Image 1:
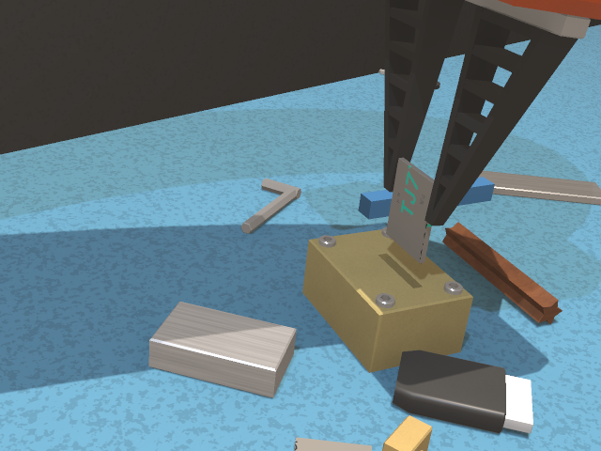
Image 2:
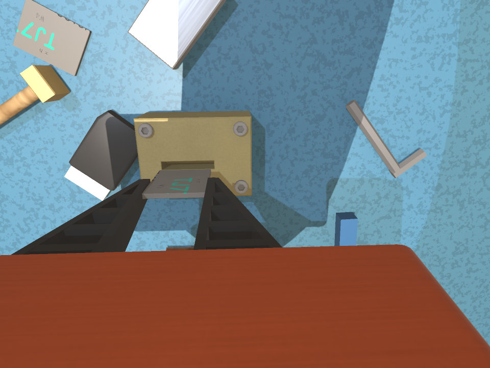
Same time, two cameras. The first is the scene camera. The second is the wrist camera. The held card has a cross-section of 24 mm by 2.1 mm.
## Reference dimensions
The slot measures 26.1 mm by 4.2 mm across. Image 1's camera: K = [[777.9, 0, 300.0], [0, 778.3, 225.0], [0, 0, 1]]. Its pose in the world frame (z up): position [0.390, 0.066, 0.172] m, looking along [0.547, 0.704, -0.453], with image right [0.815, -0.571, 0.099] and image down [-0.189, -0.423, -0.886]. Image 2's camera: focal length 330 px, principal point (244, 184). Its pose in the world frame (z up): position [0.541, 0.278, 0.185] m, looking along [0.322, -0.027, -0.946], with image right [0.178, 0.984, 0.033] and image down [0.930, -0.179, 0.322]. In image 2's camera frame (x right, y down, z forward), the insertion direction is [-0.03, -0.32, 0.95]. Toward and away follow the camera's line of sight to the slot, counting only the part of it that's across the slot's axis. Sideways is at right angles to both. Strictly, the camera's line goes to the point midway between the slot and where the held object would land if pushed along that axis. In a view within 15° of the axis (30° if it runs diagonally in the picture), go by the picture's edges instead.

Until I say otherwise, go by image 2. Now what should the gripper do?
It's lined up and straight, so slide it straight in.
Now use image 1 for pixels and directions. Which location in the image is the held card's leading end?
(404, 248)
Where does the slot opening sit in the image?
(399, 269)
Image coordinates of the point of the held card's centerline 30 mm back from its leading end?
(417, 175)
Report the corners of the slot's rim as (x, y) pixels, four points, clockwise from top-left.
(377, 254), (386, 252), (423, 286), (413, 287)
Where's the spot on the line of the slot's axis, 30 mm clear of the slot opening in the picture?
(412, 198)
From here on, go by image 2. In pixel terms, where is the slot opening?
(187, 165)
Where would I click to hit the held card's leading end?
(185, 171)
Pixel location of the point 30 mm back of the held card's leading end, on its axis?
(174, 194)
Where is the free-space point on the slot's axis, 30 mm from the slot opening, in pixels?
(178, 185)
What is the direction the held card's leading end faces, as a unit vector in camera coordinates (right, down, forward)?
[-0.03, -0.32, 0.95]
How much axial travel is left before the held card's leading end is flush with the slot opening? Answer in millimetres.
9 mm
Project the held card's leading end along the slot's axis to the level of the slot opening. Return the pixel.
(188, 166)
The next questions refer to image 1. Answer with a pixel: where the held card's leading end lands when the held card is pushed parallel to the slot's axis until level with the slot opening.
(400, 269)
